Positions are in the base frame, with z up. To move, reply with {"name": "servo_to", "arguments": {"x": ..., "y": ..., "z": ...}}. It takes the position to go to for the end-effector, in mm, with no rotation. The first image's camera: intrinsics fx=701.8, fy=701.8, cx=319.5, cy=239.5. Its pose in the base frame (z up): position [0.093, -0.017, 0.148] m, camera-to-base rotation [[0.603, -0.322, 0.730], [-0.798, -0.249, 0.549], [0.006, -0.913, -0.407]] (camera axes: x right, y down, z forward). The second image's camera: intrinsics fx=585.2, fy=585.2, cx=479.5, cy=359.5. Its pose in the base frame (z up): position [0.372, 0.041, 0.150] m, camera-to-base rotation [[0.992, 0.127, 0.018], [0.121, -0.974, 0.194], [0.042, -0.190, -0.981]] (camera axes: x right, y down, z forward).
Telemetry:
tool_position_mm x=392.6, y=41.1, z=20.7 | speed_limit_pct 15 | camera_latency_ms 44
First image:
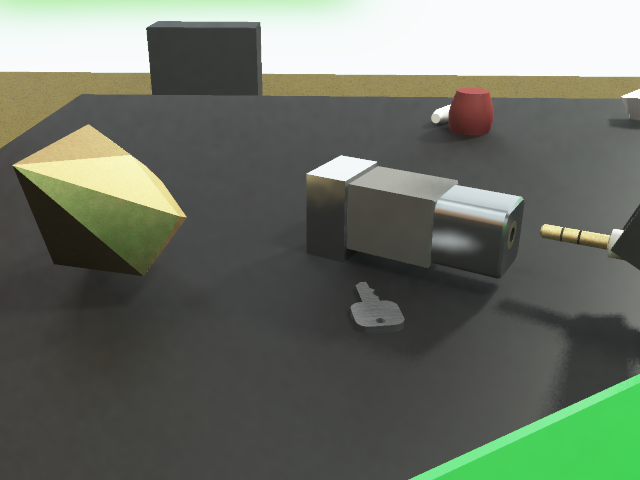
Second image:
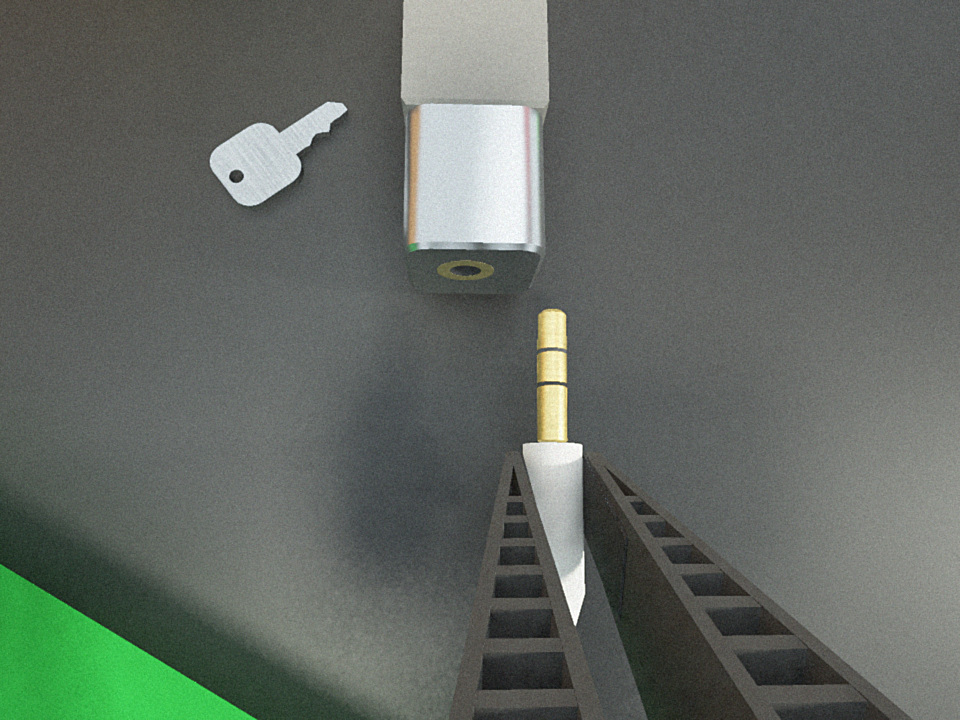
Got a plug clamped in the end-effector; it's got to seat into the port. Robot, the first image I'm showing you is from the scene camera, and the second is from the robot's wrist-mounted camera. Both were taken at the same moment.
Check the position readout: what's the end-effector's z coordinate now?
20.7
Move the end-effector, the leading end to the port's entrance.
{"name": "servo_to", "arguments": {"x": 372.1, "y": 47.0, "z": 24.0}}
